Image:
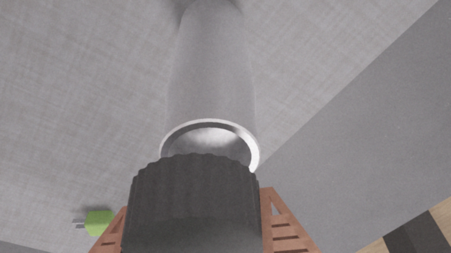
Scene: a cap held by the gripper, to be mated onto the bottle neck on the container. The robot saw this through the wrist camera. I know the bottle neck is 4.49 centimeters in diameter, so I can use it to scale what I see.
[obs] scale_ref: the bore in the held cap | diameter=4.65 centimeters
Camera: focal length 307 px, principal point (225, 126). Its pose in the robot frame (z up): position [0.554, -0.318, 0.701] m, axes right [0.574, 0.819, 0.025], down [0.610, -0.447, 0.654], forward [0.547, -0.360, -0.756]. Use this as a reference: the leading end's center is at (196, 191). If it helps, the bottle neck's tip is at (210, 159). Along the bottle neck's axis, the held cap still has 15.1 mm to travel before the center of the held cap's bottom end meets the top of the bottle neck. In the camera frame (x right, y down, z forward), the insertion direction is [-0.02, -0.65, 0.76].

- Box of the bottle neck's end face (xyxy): [160, 122, 258, 189]
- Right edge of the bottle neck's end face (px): (258, 160)
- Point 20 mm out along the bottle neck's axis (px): (209, 196)
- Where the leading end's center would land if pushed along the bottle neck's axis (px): (197, 163)
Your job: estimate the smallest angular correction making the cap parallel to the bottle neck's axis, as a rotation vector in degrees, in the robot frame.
[-2, -7, 0]
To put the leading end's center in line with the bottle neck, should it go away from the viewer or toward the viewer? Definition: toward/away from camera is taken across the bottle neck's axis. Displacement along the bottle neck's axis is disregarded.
Toward
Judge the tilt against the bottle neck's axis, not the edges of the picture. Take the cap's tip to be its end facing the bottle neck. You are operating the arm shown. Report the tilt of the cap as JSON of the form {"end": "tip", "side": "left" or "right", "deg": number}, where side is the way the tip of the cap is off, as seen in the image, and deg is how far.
{"end": "tip", "side": "left", "deg": 2.2}
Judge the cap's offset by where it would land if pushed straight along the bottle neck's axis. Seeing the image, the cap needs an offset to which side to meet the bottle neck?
The right
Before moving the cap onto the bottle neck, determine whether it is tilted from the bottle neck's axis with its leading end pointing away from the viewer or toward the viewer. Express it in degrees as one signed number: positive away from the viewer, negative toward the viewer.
-6.6
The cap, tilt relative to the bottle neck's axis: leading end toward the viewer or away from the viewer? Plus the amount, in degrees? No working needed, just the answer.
Toward, 6.6 degrees
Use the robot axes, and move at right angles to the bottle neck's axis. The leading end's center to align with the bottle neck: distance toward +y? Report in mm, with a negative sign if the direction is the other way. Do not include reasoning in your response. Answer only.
6
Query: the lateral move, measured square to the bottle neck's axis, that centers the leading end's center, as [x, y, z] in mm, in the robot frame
[1.1, 6.1, 0.0]
